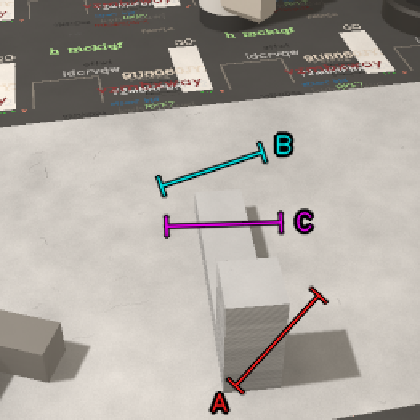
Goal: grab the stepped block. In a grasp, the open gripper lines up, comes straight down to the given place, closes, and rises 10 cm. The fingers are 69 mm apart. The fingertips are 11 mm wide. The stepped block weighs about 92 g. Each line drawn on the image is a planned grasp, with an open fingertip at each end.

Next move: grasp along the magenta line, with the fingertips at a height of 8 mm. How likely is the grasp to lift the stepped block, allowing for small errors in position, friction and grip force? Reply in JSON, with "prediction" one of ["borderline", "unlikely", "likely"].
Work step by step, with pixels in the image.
Open fingertips: (166, 226) and (281, 222)
Way in: clear.
The fingers overlap it by 8 mm from their tips.
Width at the pads: 28 mm
Once gripped, the pads press on it head-on.
Weight: about 92 g
Center of mass: (239, 291), 67 mm horizontally from the middle of where it's gripped
The pads can hold that.
Answer: {"prediction": "likely"}
